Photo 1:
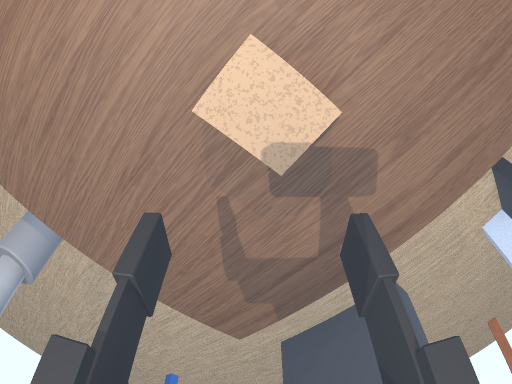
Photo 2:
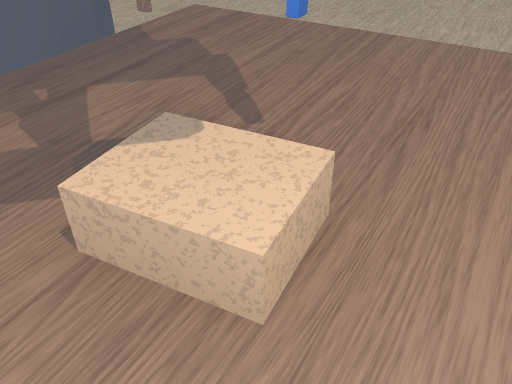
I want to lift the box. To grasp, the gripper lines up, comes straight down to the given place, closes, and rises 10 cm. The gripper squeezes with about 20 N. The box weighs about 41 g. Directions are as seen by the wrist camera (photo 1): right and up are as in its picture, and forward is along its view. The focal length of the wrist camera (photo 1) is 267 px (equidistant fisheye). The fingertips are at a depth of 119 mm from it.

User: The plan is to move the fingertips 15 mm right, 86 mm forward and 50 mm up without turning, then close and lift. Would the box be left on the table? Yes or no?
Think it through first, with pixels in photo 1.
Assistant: Open fingertips: (221, 153) and (327, 154)
Their height above the table: 18 mm
Way in: clear.
The fingers overlap it by 14 mm from their tips.
They meet a corner or a slope.
That's too steep for friction to hold.
Answer: Yes

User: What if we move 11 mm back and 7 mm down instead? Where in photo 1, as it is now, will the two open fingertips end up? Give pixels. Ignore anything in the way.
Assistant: (159, 254) and (352, 255)

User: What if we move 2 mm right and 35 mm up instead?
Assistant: (171, 159) and (349, 160)

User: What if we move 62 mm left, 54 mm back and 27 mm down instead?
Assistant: (1, 309) and (185, 357)

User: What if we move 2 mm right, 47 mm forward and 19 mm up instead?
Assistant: (194, 194) and (324, 194)
